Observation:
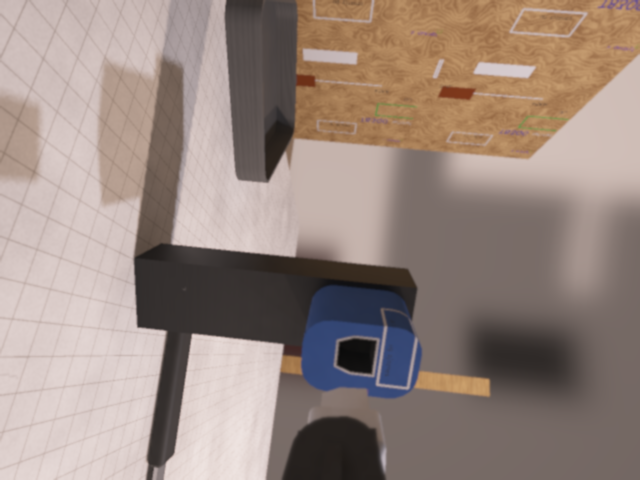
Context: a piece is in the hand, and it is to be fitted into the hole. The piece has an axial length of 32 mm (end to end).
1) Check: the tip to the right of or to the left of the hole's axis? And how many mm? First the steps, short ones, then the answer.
Tip at (343, 409), hole at (356, 355)
Gap along the axis ≈ 26.1 mm
Pushed straight in, it lands at (344, 357)
Its miss has a component of 11.9 px left
Scale that way ≈ 2.83 px/mm
Offset = 11.9 / 2.83 = 4.2 mm
Final answer: left, 4.2 mm
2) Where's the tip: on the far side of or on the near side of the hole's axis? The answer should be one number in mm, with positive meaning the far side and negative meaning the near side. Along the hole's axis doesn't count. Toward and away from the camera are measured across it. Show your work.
Tip at (343, 409), hole at (356, 355)
Gap along the axis ≈ 26.1 mm
Pushed straight in, it lands at (344, 357)
Its miss has a component of 2.0 px to the far side
Scale that way ≈ 2.51 px/mm
Offset = 2.0 / 2.51 = 0.8 mm
Final answer: 0.8
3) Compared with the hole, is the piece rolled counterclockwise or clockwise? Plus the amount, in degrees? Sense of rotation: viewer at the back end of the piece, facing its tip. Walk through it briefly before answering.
Across its tip, its midline runs from (321, 408) to (365, 410)
Matched to the hole, that would run from (321, 406) to (365, 412)
So it's rolled about 4° counterclockwise
Final answer: counterclockwise, 4 degrees
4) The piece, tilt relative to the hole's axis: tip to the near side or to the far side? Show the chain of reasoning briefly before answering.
If it were straight, the piece would be seen about 40° from end-on
It's seen about 30° from end-on
Its back end leans 40 - 30 = 10° to the near side, so its tip points to the far side
Final answer: far side
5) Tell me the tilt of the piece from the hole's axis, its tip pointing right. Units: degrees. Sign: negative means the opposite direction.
-1
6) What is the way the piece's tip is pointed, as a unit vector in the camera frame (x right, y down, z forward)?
[0.06, -0.10, 0.99]
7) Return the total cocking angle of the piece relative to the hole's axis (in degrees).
9 degrees
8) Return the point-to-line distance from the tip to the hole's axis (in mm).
4.3 mm
